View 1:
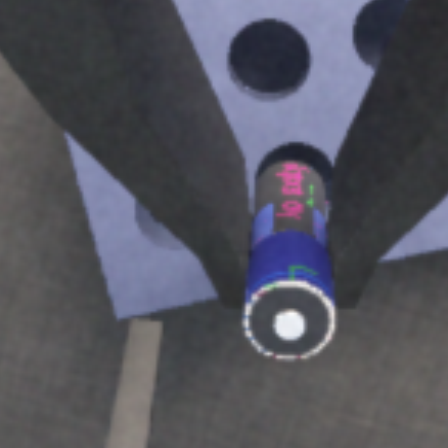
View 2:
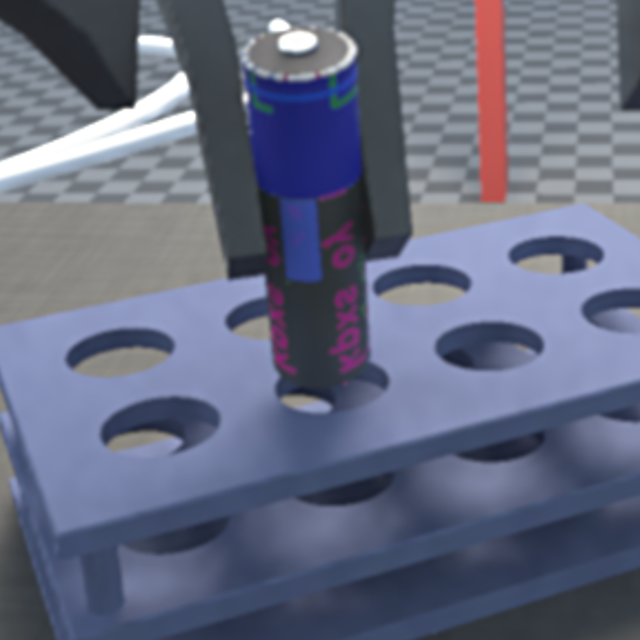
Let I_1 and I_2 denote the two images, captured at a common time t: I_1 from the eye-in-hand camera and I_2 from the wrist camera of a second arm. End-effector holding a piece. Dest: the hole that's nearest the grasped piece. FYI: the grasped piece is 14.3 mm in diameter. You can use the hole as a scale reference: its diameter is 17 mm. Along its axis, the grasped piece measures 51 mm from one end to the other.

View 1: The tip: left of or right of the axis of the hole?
Left

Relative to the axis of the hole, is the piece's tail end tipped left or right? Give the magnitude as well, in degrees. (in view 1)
1.2° left

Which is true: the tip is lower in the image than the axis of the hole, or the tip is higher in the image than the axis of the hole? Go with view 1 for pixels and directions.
Lower

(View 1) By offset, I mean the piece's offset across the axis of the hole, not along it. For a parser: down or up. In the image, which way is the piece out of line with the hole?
down

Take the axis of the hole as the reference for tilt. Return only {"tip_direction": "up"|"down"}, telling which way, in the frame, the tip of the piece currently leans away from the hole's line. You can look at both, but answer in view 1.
{"tip_direction": "up"}

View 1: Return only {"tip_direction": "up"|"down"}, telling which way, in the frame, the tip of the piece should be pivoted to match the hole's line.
{"tip_direction": "down"}
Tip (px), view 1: (289, 193)
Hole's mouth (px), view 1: (295, 183)
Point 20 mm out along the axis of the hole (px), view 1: (298, 203)
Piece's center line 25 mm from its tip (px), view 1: (289, 249)
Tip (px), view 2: (321, 358)
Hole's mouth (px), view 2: (332, 383)
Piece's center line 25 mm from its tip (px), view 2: (310, 214)
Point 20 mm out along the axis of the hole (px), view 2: (322, 259)
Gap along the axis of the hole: 5 mm
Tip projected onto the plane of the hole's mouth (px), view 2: (324, 388)
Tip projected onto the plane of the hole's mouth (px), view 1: (289, 188)

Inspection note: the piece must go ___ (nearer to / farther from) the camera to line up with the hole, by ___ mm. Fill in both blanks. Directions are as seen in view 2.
Farther from, 1 mm

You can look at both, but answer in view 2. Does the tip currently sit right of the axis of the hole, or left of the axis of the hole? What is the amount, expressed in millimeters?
1 mm left

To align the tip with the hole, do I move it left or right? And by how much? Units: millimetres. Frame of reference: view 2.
1 mm right
